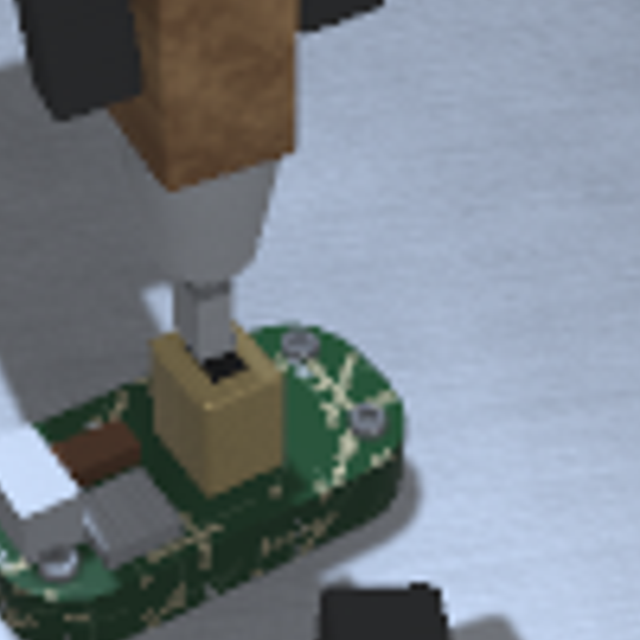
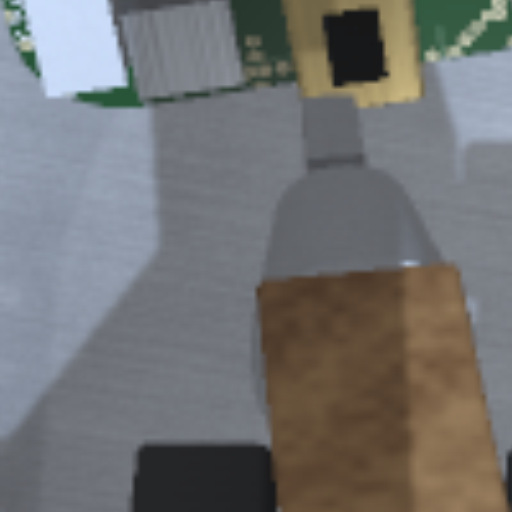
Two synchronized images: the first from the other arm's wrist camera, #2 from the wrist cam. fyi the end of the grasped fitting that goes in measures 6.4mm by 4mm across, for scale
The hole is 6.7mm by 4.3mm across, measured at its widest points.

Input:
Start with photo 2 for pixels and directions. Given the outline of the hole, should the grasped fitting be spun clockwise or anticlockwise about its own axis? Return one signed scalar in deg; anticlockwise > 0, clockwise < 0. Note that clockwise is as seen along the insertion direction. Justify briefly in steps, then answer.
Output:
Across its tip, its midline runs from (302, 131) to (357, 127)
Matched to the hole, that would run from (302, 133) to (356, 125)
So it's rolled about 5° clockwise
Final answer: 5
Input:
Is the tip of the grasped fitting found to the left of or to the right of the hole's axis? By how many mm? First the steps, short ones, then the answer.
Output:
Tip at (329, 129), hole at (355, 47)
Gap along the axis ≈ 6.3 mm
Pushed straight in, it lands at (324, 80)
Its miss has a component of 34.8 px to the left
Scale that way ≈ 13.25 px/mm
Offset = 34.8 / 13.25 = 2.6 mm
Final answer: 2.6 mm left
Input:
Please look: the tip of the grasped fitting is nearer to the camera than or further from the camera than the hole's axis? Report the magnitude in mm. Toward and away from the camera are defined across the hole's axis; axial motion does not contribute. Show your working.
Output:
Photo 2: tip at (329, 129), hole at (355, 47)
Photo 1: tip at (203, 336), hole at (215, 356)
Let g be the gap along the axis, d the offset away from photo 2's camera, and s the offset to the right in photo 2
s ≈ -2.6 mm
In photo 2 it looks 5.7 mm out along the axis: 0.56 g + 0.83 d + 0.01 s = 5.7
In photo 1 it looks 1.9 mm out along the axis: 0.71 g - 0.62 d + 0.33 s = 1.9
Solving: g = 6.2 mm, d = 2.7 mm
Final answer: 2.7 mm further
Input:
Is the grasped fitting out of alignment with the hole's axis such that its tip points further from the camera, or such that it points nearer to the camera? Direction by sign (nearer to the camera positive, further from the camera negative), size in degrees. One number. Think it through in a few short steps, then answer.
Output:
If it were straight, the grasped fitting would be seen about 36° from end-on
It's seen about 35° from end-on
Its rear end leans 36 - 35 = 1° nearer to the camera, so its tip points further from the camera
Final answer: -1
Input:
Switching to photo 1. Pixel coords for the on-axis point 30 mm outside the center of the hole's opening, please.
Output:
(208, 124)
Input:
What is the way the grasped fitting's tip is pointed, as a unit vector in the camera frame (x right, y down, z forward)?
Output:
[0.02, 0.76, 0.65]
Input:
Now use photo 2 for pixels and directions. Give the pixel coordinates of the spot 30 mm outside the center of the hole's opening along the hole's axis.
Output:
(391, 305)
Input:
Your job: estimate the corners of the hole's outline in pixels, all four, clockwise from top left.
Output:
(320, 14), (377, 6), (388, 79), (333, 87)
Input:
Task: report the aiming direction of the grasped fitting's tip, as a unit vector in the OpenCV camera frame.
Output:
[-0.17, -0.55, 0.82]
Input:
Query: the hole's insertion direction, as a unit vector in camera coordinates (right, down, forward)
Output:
[-0.16, -0.56, 0.81]
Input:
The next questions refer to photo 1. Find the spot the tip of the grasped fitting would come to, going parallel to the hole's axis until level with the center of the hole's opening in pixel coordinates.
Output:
(205, 381)
